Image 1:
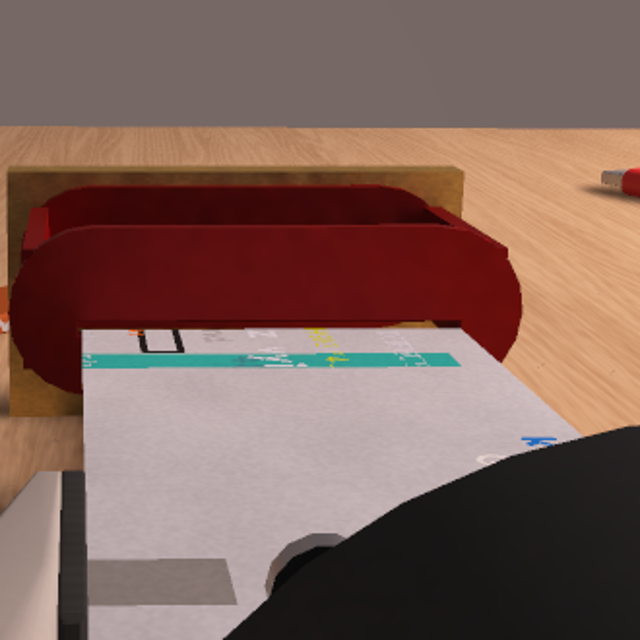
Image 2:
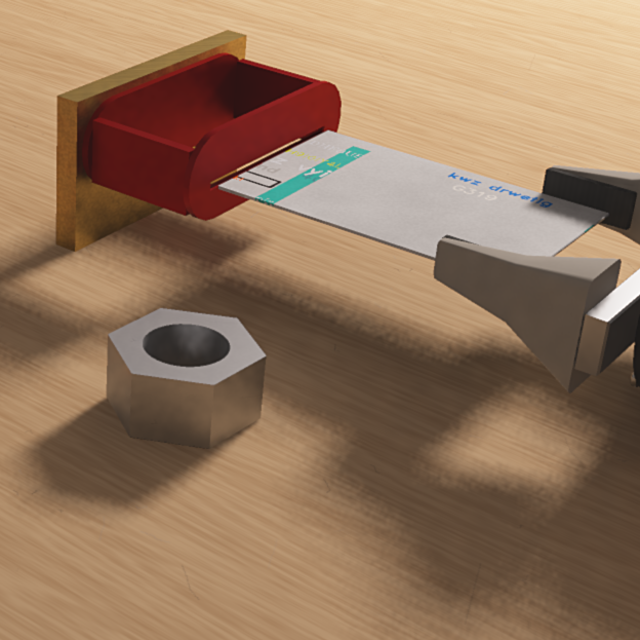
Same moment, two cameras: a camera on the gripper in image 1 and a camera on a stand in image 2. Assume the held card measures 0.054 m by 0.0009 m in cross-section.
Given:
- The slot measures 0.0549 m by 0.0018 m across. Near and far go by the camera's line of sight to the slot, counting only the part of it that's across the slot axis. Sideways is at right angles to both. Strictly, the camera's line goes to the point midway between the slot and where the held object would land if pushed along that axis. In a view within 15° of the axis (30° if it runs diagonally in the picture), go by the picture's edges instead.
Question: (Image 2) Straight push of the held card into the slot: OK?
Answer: Yes. It's lined up and straight, so slide it straight in.
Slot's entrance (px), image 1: (269, 328)
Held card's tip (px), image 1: (271, 331)
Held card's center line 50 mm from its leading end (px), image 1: (350, 470)
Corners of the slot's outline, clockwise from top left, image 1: (81, 323), (455, 322), (454, 334), (81, 335)
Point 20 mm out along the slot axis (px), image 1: (293, 373)
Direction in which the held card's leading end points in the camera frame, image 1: [-0.02, -0.20, 0.98]
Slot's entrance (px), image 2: (269, 156)
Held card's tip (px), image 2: (274, 158)
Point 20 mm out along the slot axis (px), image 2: (331, 176)
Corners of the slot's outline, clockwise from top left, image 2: (212, 182), (322, 127), (322, 133), (212, 188)
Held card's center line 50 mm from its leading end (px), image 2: (435, 208)
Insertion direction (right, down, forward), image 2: [-0.78, -0.34, 0.52]
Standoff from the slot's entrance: 1.6 mm
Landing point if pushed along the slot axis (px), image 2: (270, 156)
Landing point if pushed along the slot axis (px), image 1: (269, 328)
